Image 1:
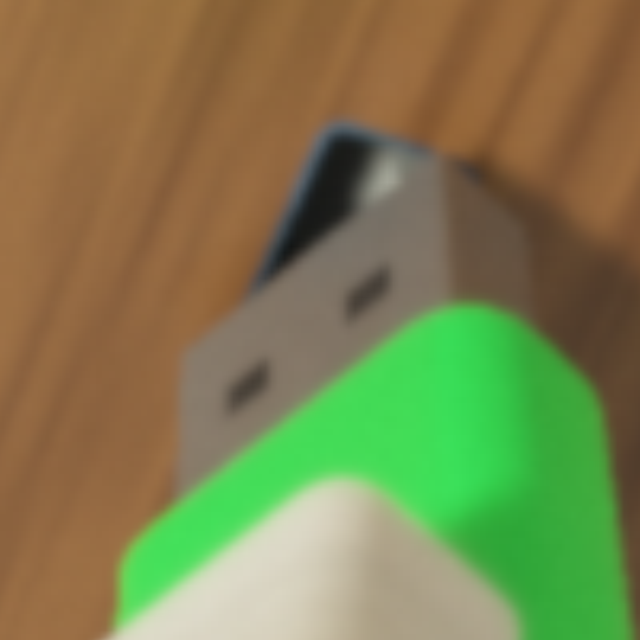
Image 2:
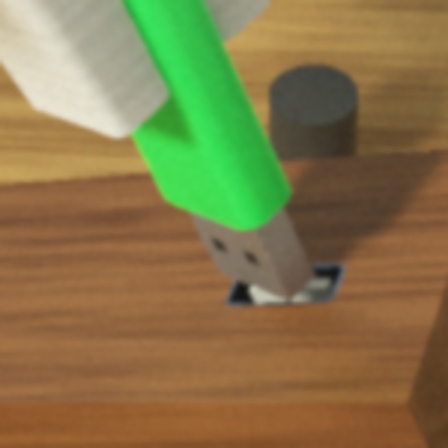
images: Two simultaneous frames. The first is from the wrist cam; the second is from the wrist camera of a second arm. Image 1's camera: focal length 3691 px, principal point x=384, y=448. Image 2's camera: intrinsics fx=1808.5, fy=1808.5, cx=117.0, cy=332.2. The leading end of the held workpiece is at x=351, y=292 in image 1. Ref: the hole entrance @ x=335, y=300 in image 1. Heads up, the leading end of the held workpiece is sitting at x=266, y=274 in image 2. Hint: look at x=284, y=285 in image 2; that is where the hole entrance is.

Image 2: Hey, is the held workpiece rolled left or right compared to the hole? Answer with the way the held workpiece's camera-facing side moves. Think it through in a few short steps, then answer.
Across its tip, its midline runs from x=253, y=288 to x=280, y=261
Matched to the hole, that would run from x=260, y=289 to x=272, y=260
So it's rolled about 26° left
Final answer: left

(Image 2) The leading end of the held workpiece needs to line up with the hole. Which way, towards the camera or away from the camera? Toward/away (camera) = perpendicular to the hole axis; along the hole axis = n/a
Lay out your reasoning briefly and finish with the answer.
Image 2: tip at x=266, y=274, hole at x=284, y=285
Image 1: tip at x=351, y=292, hole at x=335, y=300
Let g be the gap along the axis, d the offset away from image 2's camera, and s the offset to the right in image 2
s ≈ -1.3 mm
In image 2 it looks 1.9 mm out along the axis: 0.78 g + 0.63 d = 1.9
In image 1 it looks 0.5 mm across the axis (right is positive): 0.98 d + 0.22 s = 0.5
Solving: g = 1.8 mm, d = 0.8 mm
Final answer: towards

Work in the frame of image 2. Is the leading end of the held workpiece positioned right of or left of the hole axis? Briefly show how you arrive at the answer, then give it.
Tip at x=266, y=274, hole at x=284, y=285
Gap along the axis ≈ 1.8 mm
Pushed straight in, it lands at x=272, y=286
Its miss has a component of 11.4 px left
Scale that way ≈ 9.02 px/mm
Offset = 11.4 / 9.02 = 1.3 mm
Final answer: left
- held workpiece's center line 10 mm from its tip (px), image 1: x=356, y=457
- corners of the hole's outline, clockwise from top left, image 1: x=332, y=125, x=476, y=174, x=338, y=465, x=200, y=421
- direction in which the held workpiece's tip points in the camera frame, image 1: [-0.02, -0.56, 0.83]
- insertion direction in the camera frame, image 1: [-0.02, -0.56, 0.83]
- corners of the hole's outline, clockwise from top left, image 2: x=241, y=270, x=343, y=266, x=330, y=300, x=227, y=303
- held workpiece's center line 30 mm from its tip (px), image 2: x=163, y=65
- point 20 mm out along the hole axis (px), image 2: x=219, y=151
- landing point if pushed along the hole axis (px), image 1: x=350, y=264
